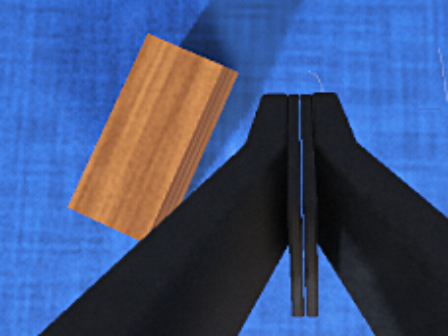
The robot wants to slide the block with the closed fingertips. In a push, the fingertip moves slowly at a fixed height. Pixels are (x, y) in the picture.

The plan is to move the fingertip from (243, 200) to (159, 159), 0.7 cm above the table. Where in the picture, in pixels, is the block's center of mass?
(163, 131)

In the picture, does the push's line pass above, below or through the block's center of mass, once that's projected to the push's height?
Below it

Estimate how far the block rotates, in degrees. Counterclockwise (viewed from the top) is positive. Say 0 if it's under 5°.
-42
